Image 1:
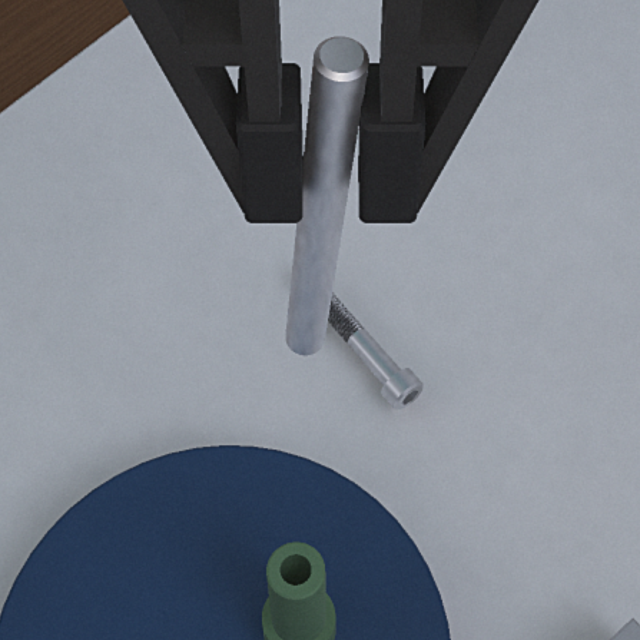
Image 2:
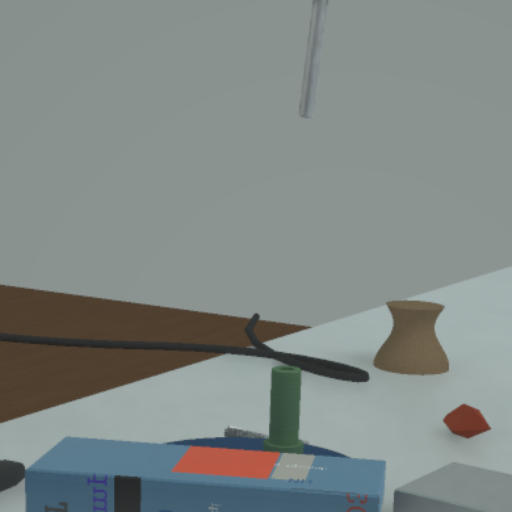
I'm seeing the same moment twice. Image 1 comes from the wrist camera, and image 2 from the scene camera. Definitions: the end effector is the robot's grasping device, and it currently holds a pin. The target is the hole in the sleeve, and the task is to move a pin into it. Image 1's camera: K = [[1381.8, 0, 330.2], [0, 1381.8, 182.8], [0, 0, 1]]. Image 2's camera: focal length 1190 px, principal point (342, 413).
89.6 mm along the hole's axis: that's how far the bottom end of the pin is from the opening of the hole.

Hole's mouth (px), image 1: (295, 569)
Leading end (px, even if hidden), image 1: (304, 339)
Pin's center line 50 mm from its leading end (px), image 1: (331, 135)
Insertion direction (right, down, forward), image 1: [0.00, 0.57, 0.82]
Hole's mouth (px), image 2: (286, 368)
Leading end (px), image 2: (305, 117)
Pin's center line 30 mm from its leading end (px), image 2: (317, 27)
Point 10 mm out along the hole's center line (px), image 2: (287, 341)
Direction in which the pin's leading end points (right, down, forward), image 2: [-0.14, 0.95, 0.29]
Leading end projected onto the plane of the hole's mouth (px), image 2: (294, 368)
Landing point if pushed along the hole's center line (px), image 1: (312, 570)
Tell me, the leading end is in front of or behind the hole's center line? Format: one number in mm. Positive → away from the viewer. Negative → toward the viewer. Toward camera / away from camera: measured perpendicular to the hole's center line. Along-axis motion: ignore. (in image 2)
0.7
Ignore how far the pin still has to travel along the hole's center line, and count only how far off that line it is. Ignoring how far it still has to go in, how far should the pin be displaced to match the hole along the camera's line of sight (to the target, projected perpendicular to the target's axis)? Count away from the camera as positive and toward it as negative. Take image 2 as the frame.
-0.7 mm
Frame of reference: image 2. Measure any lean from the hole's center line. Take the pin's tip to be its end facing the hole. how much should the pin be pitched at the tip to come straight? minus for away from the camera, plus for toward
+3°
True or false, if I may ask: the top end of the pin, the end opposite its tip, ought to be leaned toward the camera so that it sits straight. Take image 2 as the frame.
False
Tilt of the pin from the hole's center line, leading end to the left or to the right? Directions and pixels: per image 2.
Left
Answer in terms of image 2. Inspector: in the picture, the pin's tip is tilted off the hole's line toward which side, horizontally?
Left
